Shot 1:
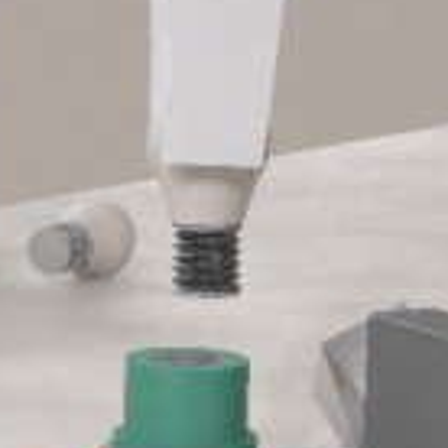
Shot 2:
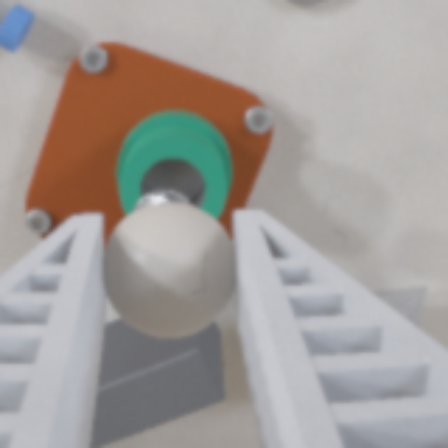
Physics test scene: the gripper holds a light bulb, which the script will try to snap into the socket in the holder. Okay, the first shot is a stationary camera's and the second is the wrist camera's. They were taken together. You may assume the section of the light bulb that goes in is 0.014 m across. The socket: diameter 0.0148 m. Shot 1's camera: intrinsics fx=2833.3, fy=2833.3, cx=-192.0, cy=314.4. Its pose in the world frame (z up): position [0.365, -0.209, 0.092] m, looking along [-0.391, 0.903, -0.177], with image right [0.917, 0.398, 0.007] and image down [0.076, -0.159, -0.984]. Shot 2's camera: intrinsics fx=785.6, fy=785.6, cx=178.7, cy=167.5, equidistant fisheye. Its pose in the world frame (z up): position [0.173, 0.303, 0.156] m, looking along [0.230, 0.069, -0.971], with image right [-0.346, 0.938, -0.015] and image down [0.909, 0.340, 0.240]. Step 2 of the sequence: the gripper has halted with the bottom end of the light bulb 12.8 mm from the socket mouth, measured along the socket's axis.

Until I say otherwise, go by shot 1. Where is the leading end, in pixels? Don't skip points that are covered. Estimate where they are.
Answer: (205, 294)
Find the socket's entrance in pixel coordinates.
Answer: (187, 358)
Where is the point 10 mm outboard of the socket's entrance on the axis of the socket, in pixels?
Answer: (188, 307)
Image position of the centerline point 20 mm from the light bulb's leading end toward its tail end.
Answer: (207, 190)
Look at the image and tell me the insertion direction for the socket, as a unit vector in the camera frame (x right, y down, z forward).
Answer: [-0.01, 0.98, 0.18]
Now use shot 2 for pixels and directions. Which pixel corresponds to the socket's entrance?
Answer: (172, 190)
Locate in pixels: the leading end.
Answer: (163, 220)
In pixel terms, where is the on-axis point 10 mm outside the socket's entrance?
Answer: (171, 202)
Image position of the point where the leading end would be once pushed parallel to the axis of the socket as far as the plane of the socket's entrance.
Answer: (165, 203)
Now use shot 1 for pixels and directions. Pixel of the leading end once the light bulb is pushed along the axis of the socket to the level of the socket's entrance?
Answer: (203, 360)
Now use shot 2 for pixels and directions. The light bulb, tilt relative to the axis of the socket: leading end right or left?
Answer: Left
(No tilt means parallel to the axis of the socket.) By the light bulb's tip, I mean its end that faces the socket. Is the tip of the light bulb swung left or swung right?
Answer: It's swung left.
